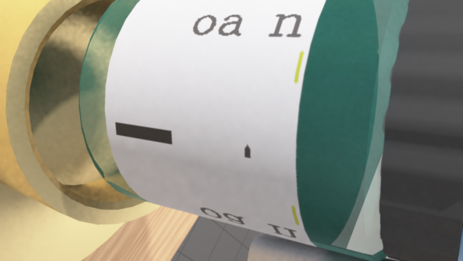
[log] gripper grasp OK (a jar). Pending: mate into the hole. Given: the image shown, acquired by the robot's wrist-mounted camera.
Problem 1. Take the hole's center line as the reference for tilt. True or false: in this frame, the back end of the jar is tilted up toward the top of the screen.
True

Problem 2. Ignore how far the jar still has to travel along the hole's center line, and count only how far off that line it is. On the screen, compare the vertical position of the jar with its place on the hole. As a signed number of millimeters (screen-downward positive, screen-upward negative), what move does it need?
+4.0 mm

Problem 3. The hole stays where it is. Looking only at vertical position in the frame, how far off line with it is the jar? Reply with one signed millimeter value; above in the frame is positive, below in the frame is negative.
+4.0 mm

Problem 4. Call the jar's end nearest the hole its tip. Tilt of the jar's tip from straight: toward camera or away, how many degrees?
Toward, 9.6°

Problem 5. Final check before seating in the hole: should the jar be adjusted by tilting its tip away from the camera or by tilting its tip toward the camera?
It should be adjusted by tilting its tip 9.6° away from the camera.

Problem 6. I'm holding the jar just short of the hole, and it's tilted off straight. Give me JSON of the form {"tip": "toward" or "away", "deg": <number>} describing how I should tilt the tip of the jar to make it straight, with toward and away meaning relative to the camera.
{"tip": "away", "deg": 9.6}
